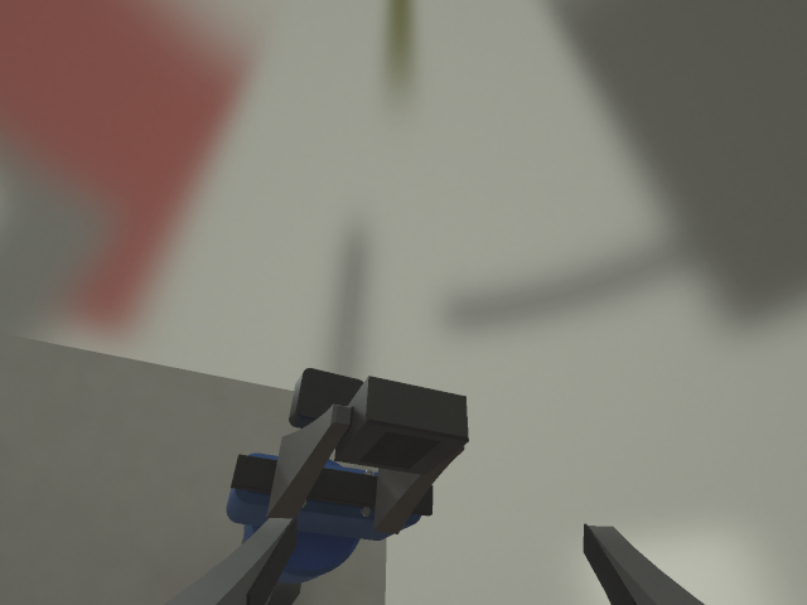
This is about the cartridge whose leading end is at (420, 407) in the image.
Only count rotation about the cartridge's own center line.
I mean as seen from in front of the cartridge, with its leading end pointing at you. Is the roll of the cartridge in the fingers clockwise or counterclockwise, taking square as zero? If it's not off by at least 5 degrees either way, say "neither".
neither
